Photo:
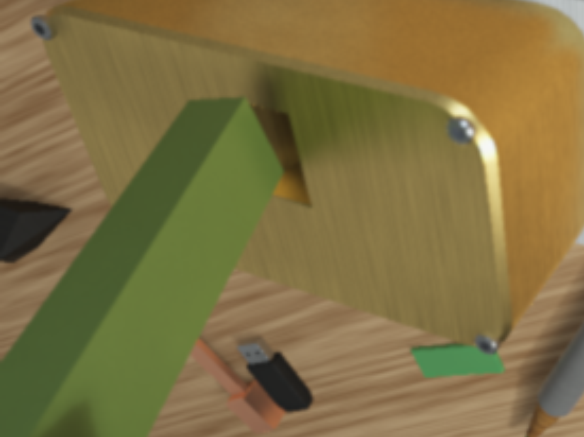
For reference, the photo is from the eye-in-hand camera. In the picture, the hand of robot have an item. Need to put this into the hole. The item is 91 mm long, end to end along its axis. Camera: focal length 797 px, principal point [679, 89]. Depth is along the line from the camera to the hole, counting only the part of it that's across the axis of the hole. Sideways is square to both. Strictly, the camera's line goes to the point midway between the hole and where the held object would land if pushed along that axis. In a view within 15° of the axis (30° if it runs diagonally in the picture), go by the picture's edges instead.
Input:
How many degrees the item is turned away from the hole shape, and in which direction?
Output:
4° counterclockwise

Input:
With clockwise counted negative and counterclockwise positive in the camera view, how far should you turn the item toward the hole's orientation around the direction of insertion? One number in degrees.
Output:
-4°

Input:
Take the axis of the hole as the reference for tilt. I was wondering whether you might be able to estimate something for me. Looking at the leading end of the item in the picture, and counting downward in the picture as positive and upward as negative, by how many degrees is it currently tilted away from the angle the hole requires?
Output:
-20°

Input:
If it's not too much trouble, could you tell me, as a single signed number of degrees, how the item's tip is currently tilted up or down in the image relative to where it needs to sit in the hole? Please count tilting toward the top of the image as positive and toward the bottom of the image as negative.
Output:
+20°

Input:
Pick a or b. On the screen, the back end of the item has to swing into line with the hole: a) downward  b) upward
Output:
b

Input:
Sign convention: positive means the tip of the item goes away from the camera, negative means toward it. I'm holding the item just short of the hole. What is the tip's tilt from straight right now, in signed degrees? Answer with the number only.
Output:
12

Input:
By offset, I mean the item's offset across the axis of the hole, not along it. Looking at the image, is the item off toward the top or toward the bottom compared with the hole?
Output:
It's off toward the top of the image.

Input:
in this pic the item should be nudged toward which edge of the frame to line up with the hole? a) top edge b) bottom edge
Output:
b
